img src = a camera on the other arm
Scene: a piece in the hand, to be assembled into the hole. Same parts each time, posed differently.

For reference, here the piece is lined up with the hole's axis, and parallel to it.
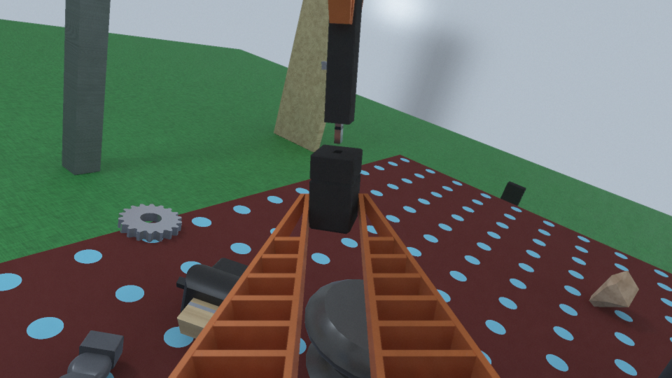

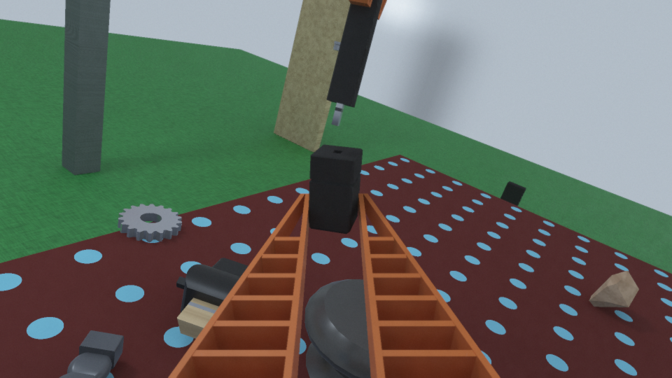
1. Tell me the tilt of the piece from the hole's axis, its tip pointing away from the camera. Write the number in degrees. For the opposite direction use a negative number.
-9
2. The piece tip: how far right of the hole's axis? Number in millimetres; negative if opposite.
-1
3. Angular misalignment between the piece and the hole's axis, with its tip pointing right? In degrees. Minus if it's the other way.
-11
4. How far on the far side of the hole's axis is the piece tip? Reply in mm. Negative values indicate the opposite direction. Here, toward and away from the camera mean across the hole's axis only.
0
